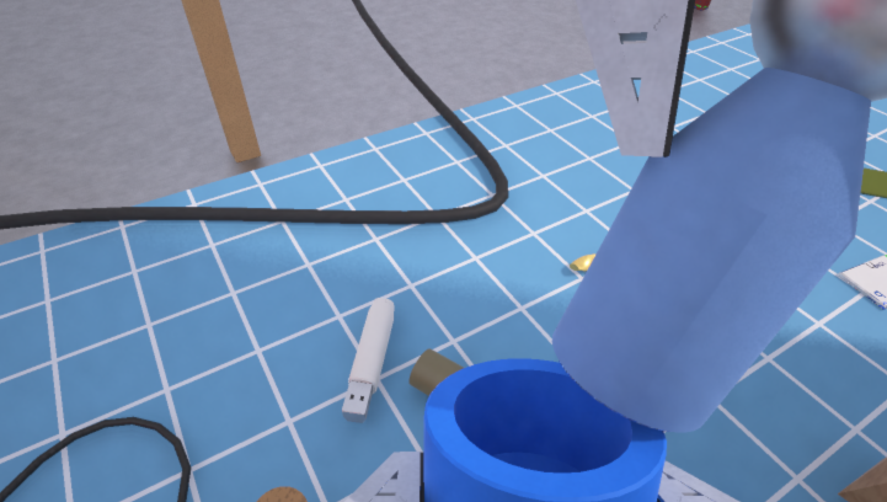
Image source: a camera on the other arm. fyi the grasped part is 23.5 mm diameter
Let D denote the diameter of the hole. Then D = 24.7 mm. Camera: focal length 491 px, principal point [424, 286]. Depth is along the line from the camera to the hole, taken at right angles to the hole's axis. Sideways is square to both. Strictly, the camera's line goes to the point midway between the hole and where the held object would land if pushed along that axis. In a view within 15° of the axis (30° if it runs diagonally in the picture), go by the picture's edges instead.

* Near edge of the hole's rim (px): [525, 468]
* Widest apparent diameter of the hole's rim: 180 px
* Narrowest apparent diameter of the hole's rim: 99 px

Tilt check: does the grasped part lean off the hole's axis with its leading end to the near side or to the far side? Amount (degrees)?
2 degrees to the far side

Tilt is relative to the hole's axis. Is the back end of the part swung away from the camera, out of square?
No
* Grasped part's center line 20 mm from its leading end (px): [701, 256]
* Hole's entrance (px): [539, 412]
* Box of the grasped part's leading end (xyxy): [554, 326, 700, 431]

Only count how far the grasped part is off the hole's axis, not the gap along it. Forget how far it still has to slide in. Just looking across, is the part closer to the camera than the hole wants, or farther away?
farther away

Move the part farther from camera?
No
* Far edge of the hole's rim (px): [550, 372]
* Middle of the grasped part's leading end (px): [625, 372]
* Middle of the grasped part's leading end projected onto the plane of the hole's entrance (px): [621, 397]

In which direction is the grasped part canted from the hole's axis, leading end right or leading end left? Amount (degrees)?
20 degrees left
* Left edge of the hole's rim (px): [457, 396]
